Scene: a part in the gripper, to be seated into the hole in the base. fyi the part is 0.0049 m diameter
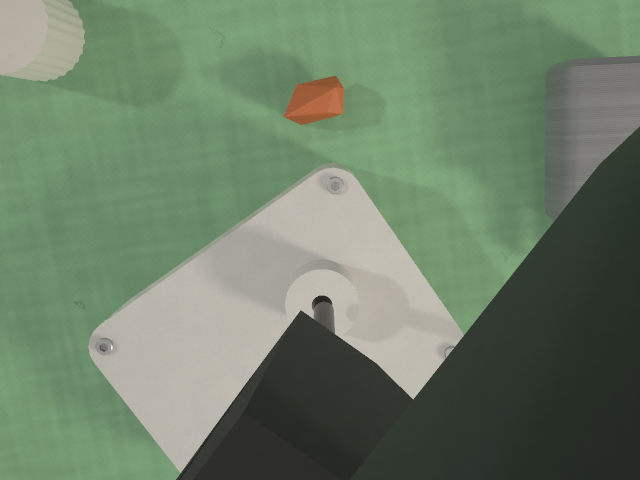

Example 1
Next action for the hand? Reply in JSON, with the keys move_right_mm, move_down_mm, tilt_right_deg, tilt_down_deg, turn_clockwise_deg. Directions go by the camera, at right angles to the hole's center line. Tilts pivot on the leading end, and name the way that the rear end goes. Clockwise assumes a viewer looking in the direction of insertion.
{"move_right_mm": -0.5, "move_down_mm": 0.4, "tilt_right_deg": 0, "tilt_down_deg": 0, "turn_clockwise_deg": 0}
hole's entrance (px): (322, 305)
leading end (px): (323, 311)
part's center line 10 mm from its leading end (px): (323, 323)
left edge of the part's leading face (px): (313, 311)

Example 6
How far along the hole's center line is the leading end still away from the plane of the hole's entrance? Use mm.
Unclear from nearly end-on: roughly 0 to 10 mm. A look from the side would help.
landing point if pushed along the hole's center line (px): (324, 304)
